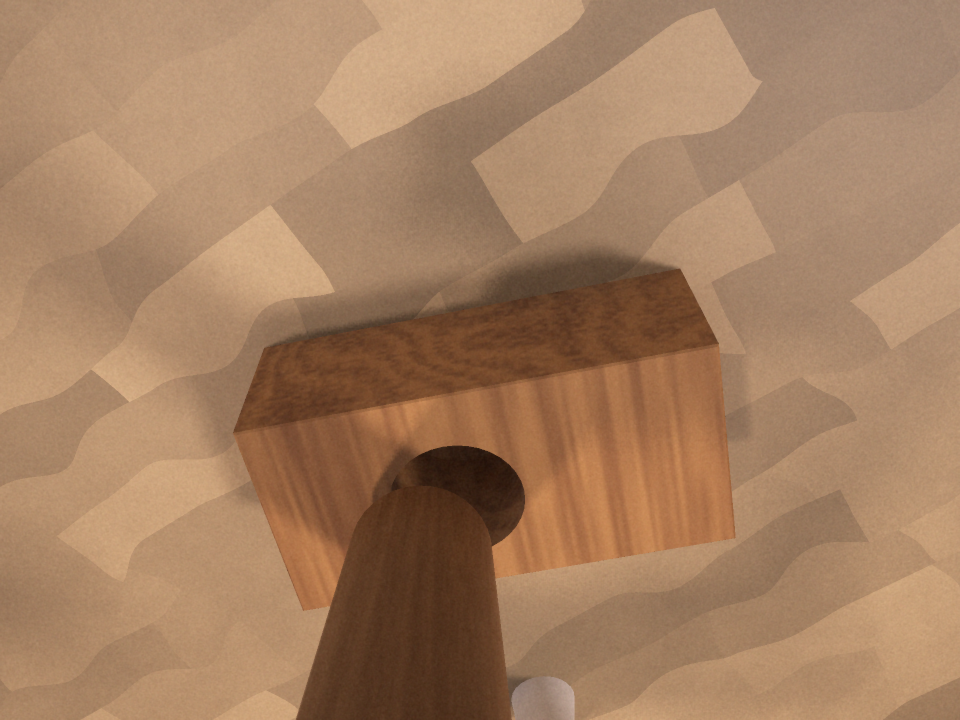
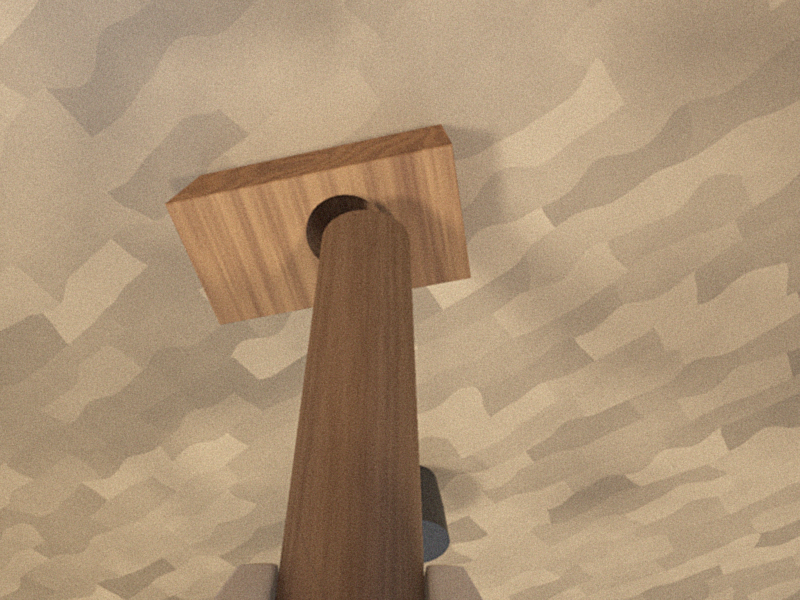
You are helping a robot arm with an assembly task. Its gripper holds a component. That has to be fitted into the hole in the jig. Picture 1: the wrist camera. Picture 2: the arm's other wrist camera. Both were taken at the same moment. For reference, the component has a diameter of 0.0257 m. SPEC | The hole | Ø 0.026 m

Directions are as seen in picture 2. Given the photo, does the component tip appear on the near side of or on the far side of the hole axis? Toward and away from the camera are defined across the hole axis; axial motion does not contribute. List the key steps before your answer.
Picture 2: leading end at [366, 239], hole at [347, 234]
Picture 1: leading end at [421, 550], hole at [457, 501]
Let g be the gap along the axis, d the offset away from picture 2's camera, and s the offset to the right in picture 2
s ≈ 6.1 mm
In picture 2 it looks 0.4 mm out along the axis: 0.38 g + 0.92 d - 0.05 s = 0.4
In picture 1 it looks 8.7 mm out along the axis: 0.61 g - 0.78 d - 0.13 s = 8.7
Solving: g = 10.8 mm, d = -3.7 mm
Final answer: Near side
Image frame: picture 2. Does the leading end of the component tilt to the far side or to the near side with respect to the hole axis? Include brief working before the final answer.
If it were straight, the component would be seen about 23° from end-on
It's seen about 43° from end-on
Its tail end leans 43 - 23 = 20° to the far side, so its leading end points to the near side
Final answer: Near side
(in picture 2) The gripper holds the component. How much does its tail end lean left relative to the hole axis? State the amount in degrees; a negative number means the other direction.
-3
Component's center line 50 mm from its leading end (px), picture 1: [409, 687]
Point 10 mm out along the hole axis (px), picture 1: [457, 535]
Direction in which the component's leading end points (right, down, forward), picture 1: [-0.03, -0.16, 0.99]
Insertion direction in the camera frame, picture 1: [-0.02, -0.49, 0.87]
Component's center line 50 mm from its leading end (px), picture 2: [360, 388]
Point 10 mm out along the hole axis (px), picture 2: [344, 247]
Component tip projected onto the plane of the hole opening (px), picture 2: [367, 226]
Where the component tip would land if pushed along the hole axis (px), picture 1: [423, 513]
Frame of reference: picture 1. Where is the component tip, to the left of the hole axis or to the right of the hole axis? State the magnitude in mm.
Left, 6.5 mm
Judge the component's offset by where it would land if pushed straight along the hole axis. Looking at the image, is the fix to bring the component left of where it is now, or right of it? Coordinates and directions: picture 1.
The fix is to bring it right.
